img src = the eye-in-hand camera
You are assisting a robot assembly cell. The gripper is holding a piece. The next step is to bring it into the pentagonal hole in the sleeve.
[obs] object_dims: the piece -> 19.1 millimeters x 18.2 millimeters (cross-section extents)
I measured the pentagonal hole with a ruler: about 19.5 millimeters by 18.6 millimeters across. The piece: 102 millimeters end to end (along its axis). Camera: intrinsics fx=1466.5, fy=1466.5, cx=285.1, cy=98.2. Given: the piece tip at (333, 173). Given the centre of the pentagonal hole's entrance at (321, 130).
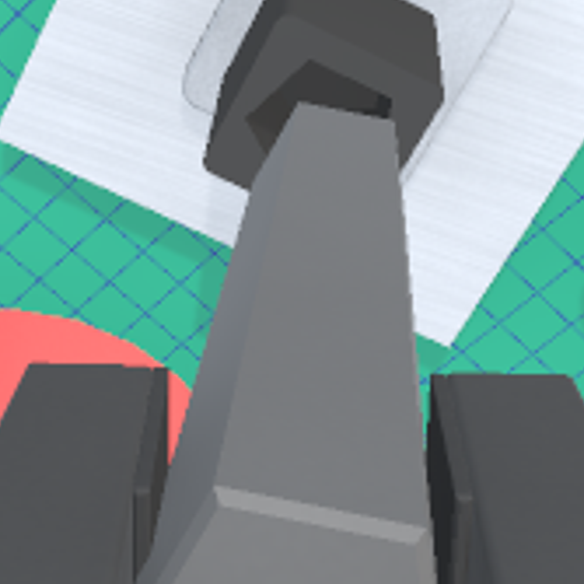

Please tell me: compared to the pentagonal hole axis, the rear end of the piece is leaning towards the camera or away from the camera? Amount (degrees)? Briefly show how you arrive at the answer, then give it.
Leading end at (333, 173)
50 mm back along its center line: (320, 314)
If it were straight, that would be at (321, 413)
The difference has a component of 92.2 px towards the camera
At about 9.29 px/mm, that's 92.2 / 9.29 = 9.9 mm
Its rear end leans asin(9.9 / 50) = 11° that way, so its leading end points away from the camera
Answer: Towards, 11 deg

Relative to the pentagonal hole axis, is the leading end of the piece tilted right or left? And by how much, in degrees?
Right, 1 deg

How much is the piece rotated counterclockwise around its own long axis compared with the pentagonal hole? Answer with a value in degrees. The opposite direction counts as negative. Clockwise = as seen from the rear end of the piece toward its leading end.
+16

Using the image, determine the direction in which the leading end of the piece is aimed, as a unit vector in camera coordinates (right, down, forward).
[0.05, -0.20, 0.98]

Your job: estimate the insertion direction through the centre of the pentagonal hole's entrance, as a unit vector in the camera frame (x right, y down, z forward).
[0.05, -0.40, 0.92]

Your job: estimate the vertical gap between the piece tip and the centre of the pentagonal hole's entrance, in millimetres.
12.7 mm

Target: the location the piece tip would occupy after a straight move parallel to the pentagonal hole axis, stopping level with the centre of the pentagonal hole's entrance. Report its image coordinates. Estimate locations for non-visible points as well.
(335, 130)

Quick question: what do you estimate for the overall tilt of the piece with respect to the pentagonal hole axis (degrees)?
11 deg
